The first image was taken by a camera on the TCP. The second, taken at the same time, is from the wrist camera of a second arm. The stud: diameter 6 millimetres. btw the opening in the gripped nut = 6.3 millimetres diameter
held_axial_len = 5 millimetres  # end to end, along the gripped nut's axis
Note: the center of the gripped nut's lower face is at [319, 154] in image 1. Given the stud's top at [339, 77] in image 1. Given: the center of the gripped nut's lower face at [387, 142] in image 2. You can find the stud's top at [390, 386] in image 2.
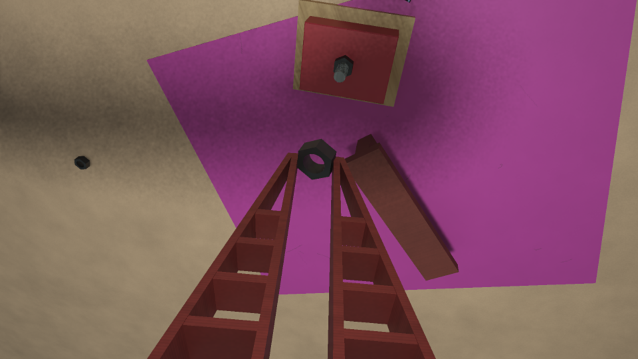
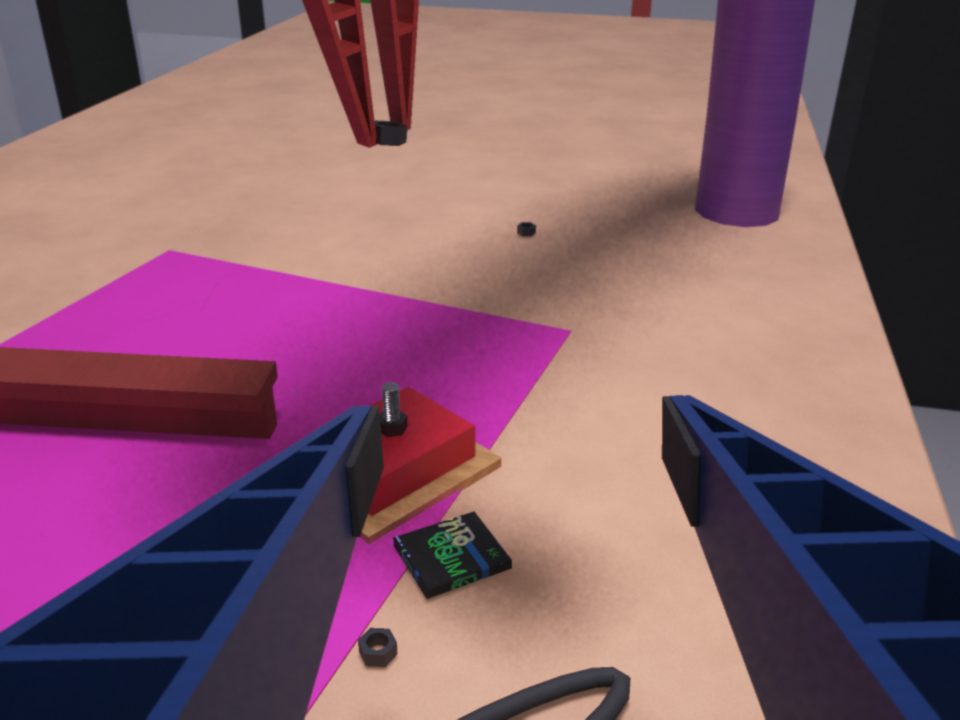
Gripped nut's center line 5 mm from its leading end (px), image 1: [313, 163]
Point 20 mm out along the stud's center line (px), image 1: [333, 92]
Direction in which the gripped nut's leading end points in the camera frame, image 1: [0.33, -0.55, 0.77]
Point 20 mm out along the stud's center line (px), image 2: [387, 335]
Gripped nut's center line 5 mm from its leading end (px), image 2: [388, 124]
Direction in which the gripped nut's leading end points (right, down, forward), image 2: [-0.11, 0.91, 0.41]
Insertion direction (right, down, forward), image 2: [-0.01, 0.86, 0.50]
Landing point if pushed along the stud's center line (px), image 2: [398, 404]
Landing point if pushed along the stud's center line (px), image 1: [353, 56]
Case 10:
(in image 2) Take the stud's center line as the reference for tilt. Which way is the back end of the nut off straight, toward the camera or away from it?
Away from the camera, by 5°.
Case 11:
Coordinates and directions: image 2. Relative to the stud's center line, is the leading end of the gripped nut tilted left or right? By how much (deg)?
Left, 6 deg
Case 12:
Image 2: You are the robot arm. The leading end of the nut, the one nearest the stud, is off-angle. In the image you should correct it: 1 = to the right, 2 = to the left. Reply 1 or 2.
1
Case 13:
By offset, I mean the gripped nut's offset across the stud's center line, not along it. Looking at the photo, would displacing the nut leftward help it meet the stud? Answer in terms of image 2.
Yes
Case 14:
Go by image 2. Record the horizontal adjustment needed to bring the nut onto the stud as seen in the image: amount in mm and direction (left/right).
2.6 mm left
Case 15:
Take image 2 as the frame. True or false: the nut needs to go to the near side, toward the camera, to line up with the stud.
False
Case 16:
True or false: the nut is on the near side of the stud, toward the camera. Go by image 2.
True
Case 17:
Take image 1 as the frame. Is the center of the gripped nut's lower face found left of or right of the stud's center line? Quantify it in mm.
Right, 3.1 mm
